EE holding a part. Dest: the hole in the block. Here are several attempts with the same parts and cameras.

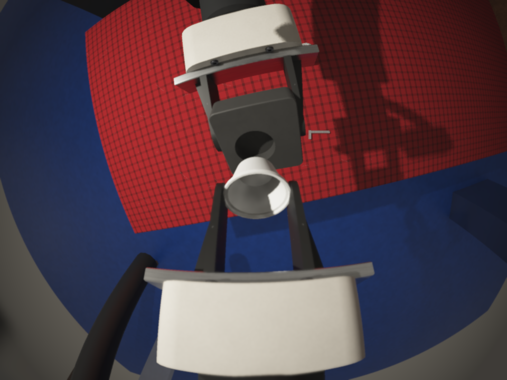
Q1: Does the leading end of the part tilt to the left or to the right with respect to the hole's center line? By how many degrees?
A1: left, 0.9°
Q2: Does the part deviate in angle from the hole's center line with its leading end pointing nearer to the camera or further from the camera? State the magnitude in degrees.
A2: further, 4.4°
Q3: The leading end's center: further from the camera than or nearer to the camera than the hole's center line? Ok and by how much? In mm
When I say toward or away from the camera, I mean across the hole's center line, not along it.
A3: further, 8 mm

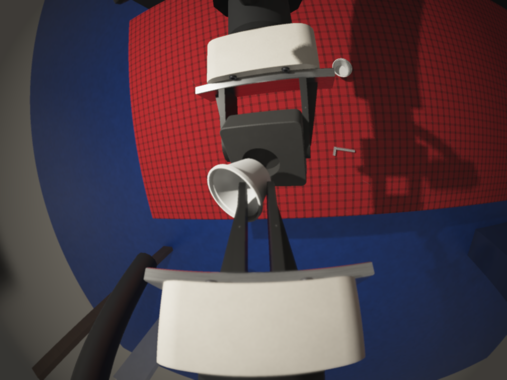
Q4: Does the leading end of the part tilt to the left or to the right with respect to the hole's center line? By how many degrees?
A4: right, 24.1°
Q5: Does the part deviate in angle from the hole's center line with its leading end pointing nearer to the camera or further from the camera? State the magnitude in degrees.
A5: further, 2.1°
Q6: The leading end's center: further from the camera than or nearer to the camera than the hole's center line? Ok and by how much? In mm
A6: nearer, 3 mm

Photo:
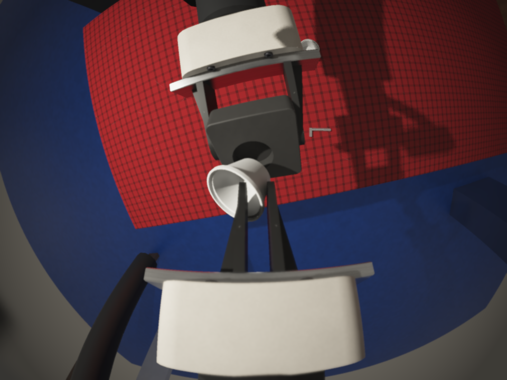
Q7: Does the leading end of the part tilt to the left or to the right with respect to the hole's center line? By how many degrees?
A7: right, 31.8°
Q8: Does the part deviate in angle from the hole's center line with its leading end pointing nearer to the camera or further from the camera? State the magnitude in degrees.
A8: further, 9.4°
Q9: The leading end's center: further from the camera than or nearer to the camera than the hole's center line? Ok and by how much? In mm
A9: further, 5 mm

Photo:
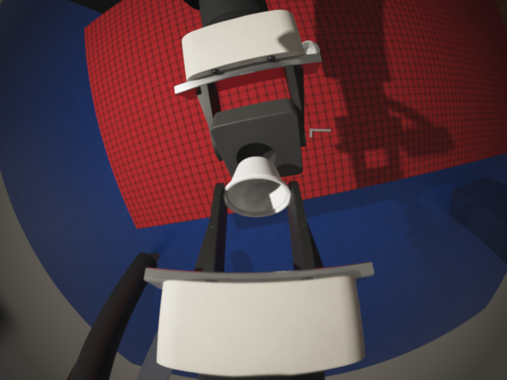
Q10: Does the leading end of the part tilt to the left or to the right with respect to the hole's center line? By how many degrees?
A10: 0.0°
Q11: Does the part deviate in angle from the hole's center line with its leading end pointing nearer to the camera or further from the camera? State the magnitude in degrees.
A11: 0.0°
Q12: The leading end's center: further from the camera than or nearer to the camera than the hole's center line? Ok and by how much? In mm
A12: 0 mm

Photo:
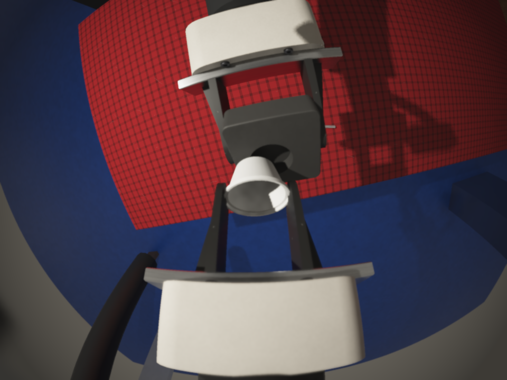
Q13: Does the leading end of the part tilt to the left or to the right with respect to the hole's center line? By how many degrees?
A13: left, 1.0°
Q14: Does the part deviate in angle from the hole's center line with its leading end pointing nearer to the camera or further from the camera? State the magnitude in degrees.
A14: nearer, 1.4°
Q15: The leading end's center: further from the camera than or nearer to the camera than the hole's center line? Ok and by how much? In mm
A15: further, 6 mm

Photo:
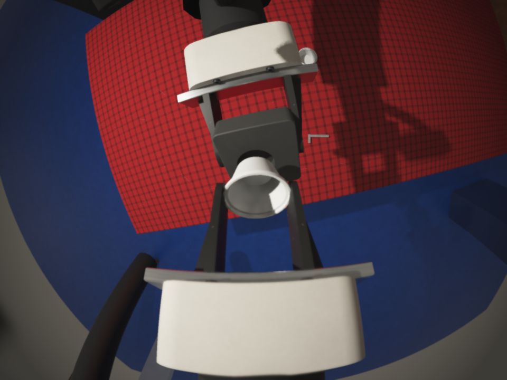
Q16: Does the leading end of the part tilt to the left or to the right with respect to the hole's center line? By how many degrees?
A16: left, 1.1°
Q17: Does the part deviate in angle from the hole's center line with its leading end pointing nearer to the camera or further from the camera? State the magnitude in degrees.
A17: further, 3.7°
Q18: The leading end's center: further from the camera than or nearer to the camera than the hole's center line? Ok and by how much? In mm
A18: nearer, 5 mm

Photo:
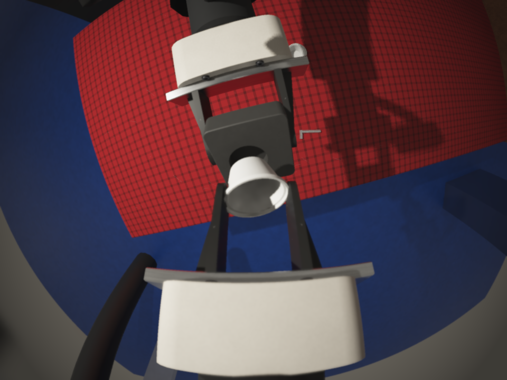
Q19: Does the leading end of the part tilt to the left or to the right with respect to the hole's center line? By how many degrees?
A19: left, 7.9°
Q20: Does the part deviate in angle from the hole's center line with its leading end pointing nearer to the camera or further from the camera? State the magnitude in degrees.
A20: nearer, 2.5°
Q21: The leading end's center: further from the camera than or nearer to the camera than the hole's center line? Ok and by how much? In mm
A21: nearer, 3 mm

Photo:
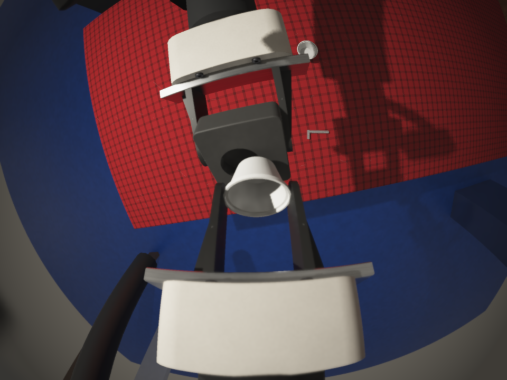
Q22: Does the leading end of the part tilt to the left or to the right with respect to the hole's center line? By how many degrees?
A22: left, 0.7°
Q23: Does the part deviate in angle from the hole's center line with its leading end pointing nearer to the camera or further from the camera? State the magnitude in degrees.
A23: further, 0.1°
